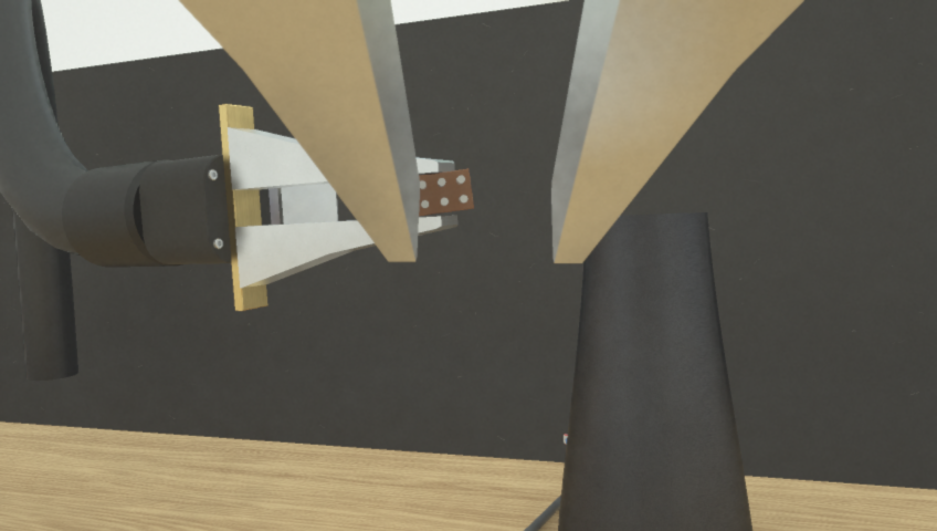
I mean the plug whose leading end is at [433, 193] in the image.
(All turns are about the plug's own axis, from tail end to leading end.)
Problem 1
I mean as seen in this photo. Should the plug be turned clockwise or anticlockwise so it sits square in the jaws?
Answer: clockwise
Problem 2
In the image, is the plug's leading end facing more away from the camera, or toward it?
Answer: toward
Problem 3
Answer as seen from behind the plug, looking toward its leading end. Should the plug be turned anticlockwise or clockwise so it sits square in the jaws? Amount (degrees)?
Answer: anticlockwise, 5 degrees
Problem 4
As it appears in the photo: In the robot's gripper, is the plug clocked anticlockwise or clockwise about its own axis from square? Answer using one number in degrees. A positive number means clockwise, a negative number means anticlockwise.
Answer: -5
